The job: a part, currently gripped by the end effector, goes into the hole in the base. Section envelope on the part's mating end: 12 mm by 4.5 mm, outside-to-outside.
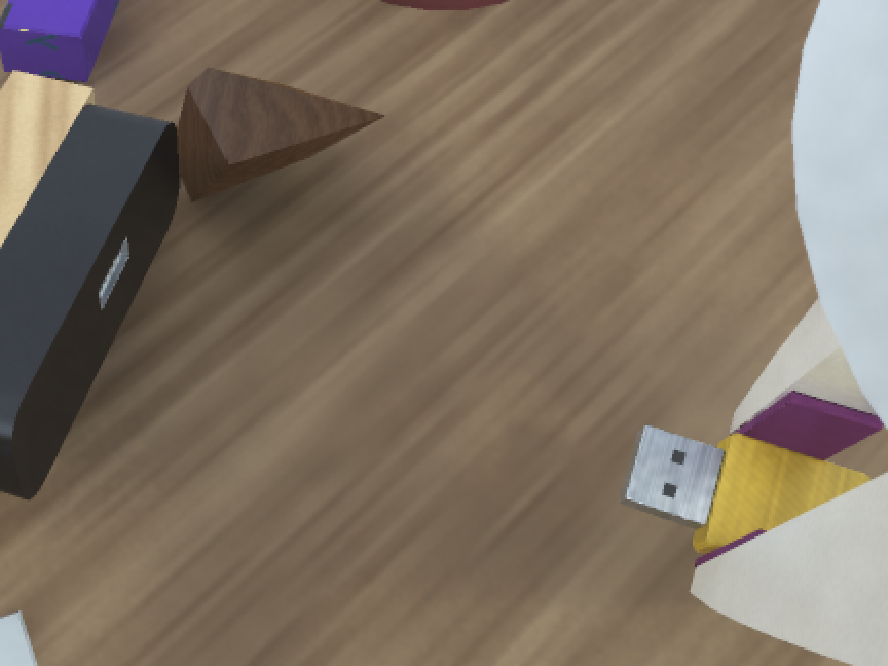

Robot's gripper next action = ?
Tilt the part's back end 3° up in the image and 5° closer to the camera, pivoting on its tip. Twist it 20° clockwise, as seen from its back end. Move the part 0.0079 m up in the image and 0.0072 m farther from the camera. Then guide it straight in.

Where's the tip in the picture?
(631, 463)

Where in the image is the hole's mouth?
(114, 273)

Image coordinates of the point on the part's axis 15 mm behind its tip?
(732, 497)

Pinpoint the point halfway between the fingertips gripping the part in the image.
(749, 515)

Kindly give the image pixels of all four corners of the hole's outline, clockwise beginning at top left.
(126, 238), (128, 256), (101, 309), (99, 291)

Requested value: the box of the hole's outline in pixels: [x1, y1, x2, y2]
[99, 238, 128, 309]

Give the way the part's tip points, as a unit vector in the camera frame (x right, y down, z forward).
[-0.93, -0.31, 0.17]

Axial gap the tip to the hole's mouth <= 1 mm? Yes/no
no

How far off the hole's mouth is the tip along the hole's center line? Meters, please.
0.0888 m

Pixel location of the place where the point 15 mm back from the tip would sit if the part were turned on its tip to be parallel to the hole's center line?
(735, 492)
